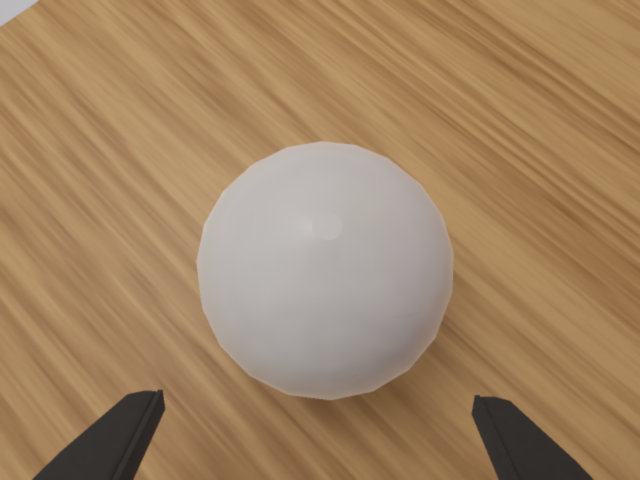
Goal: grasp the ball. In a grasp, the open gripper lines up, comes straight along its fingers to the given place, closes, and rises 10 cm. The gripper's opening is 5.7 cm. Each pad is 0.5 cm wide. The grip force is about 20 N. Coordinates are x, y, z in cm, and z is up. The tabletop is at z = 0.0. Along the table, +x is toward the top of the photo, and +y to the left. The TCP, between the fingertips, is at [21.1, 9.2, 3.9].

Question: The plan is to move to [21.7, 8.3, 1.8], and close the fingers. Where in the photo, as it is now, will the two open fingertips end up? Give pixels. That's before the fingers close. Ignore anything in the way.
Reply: [234, 371] and [480, 375]

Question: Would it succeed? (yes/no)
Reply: no

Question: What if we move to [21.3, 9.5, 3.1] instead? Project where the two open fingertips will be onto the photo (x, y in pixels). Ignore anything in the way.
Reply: [163, 386] and [444, 391]

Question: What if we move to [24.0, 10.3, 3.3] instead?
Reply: [136, 258] and [398, 262]

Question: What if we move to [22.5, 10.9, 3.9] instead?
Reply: [83, 322] and [376, 327]

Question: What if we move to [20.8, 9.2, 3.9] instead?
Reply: [162, 415] and [474, 420]

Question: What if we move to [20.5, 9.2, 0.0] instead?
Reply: [209, 422] and [427, 425]

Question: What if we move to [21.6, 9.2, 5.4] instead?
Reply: [136, 369] and [500, 375]
